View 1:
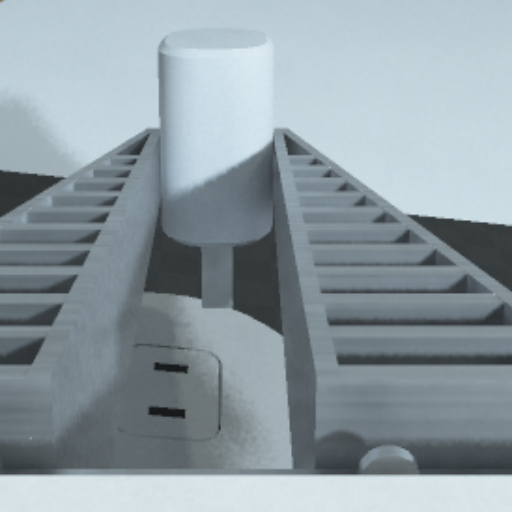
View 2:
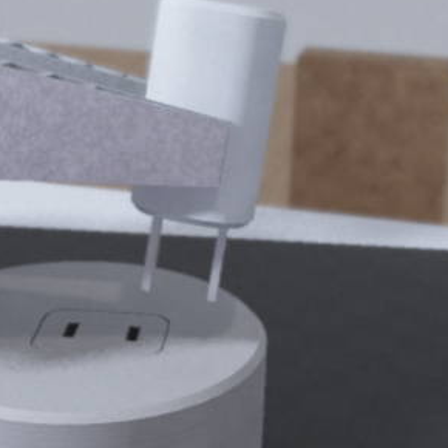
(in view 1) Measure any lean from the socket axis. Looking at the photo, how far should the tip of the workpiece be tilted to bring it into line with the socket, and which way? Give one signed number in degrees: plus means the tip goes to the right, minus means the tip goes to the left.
-8°
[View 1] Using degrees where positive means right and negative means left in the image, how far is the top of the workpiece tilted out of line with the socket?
-8°
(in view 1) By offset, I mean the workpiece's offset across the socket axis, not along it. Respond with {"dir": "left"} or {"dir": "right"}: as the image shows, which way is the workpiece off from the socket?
{"dir": "right"}
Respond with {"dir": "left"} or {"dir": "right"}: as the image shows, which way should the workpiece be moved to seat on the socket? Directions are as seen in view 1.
{"dir": "left"}
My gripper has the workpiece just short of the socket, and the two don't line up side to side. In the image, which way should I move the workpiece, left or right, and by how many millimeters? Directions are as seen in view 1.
Left, 7 mm
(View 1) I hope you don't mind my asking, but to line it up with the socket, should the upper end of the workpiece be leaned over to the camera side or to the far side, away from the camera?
Camera side
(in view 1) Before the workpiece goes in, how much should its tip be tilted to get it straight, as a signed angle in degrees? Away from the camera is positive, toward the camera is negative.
+6°
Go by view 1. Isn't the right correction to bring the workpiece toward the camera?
Yes
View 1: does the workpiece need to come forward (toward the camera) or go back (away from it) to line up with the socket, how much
forward, 17 mm
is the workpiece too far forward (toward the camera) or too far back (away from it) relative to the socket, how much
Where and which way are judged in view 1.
too far back, 17 mm
